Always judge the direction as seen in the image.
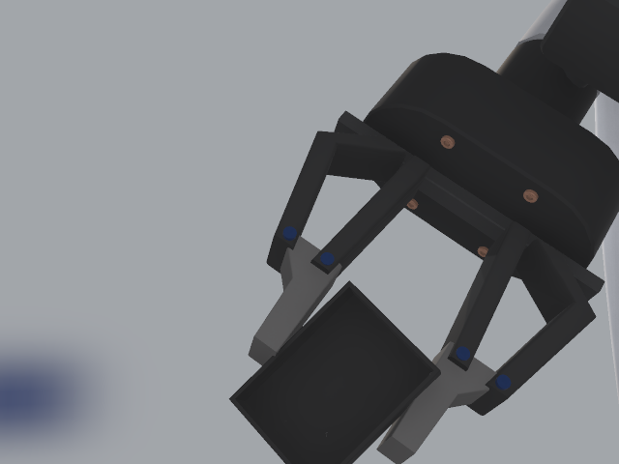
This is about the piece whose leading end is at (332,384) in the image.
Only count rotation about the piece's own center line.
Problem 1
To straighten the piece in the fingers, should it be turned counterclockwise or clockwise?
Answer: counterclockwise
